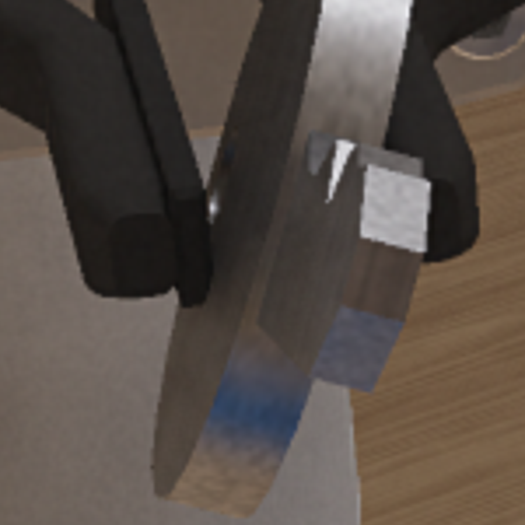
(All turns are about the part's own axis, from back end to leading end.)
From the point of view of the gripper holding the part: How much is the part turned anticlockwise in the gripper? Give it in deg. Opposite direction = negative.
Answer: 22

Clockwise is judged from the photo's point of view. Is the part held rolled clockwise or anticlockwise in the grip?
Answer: Clockwise

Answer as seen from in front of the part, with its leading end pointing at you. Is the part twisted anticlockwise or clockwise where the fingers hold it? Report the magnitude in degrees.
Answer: Clockwise, 22°

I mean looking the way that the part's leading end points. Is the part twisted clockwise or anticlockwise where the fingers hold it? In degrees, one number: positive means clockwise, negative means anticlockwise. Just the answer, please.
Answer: -22
